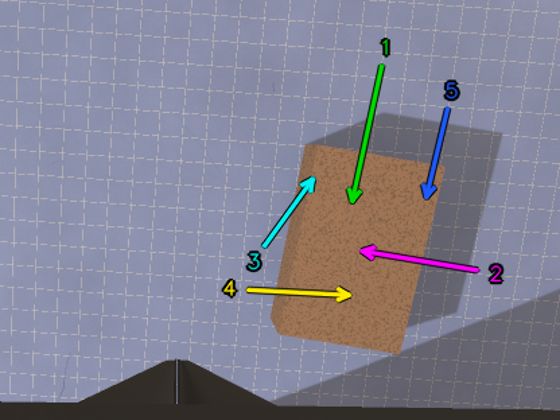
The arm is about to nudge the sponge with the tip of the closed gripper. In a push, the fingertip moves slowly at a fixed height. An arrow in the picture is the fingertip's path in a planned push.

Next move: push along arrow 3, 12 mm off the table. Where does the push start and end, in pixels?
From (264, 246) to (312, 179)

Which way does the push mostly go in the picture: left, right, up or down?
up

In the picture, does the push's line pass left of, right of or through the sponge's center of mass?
Left of it

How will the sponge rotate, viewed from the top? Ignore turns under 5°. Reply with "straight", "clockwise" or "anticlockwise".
clockwise
